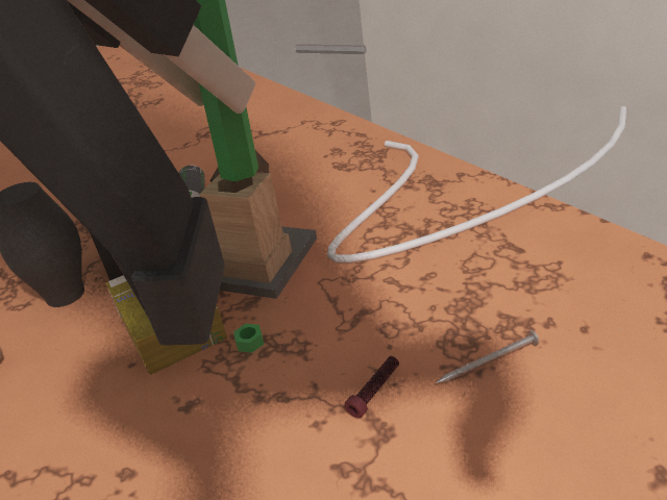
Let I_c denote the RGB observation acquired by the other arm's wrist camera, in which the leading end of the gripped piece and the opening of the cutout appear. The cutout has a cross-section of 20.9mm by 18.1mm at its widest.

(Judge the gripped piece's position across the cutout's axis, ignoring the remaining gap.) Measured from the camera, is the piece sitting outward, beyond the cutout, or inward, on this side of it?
Outward
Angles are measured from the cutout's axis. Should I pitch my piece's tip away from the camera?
Yes.
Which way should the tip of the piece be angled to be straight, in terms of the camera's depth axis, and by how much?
Away from the camera, 4°
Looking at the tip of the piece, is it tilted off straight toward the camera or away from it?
Toward
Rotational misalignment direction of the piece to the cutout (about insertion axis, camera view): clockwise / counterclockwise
clockwise
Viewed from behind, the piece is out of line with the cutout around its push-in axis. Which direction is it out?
Clockwise
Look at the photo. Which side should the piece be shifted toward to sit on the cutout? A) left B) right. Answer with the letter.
A
